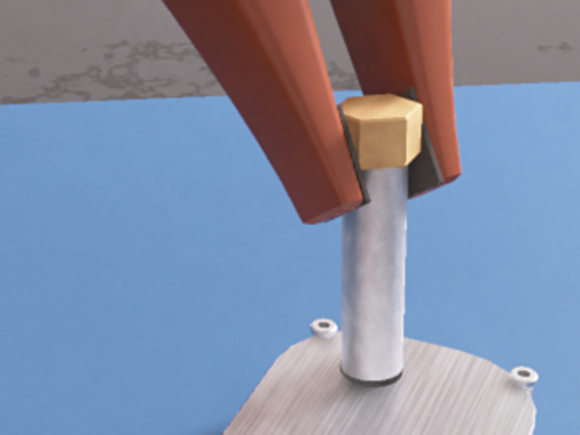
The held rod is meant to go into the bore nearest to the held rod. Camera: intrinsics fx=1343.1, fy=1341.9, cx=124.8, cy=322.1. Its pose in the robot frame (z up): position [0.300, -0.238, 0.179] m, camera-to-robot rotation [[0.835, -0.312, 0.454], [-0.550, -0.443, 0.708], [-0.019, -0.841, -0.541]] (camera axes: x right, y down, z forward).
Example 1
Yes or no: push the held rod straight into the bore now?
No. Swing the held rod's rear end 4 degrees right and 5 degrees closer to the camera, pivoting on its tip. Then guide it straight in.
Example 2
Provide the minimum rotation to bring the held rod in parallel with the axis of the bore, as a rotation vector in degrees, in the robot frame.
[7, -1, 0]
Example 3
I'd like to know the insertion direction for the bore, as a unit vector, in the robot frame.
[0.00, 0.00, -1.00]
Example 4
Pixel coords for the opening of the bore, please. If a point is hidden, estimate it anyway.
(371, 369)
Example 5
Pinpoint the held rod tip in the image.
(371, 365)
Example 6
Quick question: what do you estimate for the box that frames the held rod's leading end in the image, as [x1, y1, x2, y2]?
[341, 351, 402, 380]
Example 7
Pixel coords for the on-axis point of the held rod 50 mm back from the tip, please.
(375, 134)
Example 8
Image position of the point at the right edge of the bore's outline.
(402, 372)
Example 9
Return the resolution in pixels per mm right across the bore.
4.9
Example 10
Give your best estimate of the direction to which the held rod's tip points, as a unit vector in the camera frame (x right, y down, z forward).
[0.07, 0.89, 0.45]
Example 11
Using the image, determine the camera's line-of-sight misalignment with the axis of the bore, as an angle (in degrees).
56 degrees
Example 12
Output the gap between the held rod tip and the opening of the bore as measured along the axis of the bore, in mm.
0.9 mm
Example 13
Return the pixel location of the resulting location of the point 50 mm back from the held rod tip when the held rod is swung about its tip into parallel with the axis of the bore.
(392, 144)
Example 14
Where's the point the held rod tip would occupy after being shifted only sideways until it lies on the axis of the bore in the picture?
(371, 365)
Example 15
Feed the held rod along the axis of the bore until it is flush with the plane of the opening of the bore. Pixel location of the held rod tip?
(371, 369)
